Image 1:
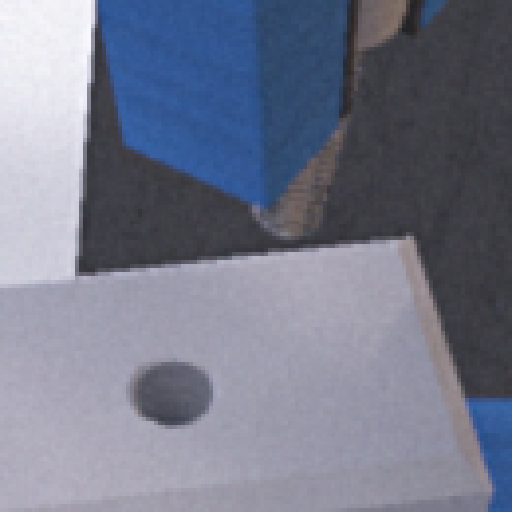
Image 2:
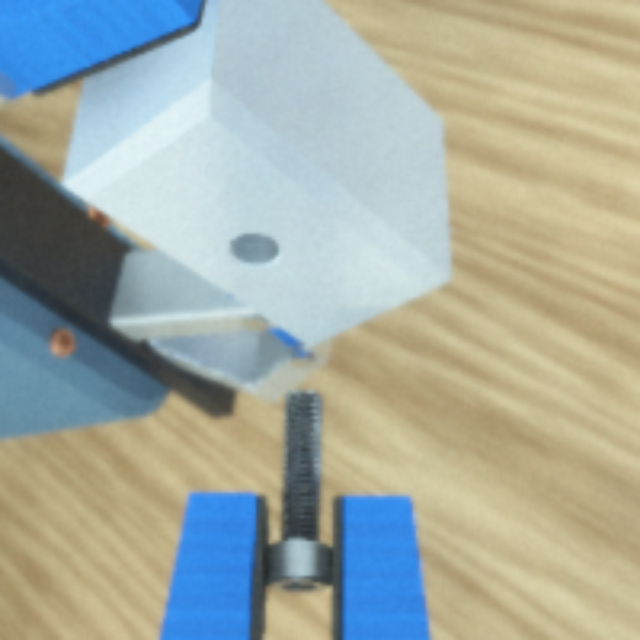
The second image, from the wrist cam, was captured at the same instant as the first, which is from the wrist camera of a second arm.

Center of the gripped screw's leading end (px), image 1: (287, 211)
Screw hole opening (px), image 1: (173, 389)
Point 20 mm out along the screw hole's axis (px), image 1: (160, 223)
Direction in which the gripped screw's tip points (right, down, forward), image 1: [-0.09, 0.58, 0.81]
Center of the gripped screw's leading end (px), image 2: (304, 396)
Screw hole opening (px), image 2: (254, 251)
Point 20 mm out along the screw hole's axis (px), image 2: (245, 381)
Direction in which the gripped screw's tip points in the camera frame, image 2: [0.02, -0.92, 0.40]
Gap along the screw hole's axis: 18.3 mm
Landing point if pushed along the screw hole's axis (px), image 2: (308, 280)
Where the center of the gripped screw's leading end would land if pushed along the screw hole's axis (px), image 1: (281, 363)
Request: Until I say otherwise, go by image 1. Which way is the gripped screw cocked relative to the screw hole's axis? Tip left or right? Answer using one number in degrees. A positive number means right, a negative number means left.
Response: -7
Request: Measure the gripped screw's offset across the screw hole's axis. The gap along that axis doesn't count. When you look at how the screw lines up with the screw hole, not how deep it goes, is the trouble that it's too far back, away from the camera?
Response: Yes
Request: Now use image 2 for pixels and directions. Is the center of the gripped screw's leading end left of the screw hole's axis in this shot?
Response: No
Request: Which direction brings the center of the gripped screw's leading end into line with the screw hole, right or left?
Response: Left
